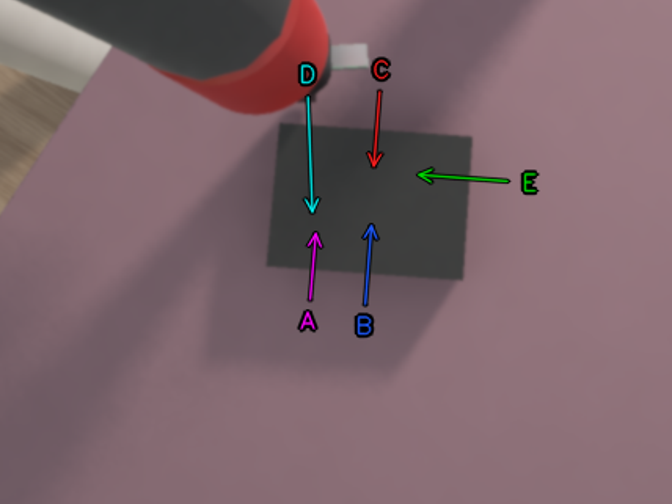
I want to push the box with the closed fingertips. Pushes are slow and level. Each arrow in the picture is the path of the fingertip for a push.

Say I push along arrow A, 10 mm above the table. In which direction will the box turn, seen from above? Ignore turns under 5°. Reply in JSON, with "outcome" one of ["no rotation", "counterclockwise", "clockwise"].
{"outcome": "clockwise"}

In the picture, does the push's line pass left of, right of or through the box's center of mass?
Left of it

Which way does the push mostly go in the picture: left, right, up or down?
up

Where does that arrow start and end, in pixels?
From (310, 299) to (315, 233)
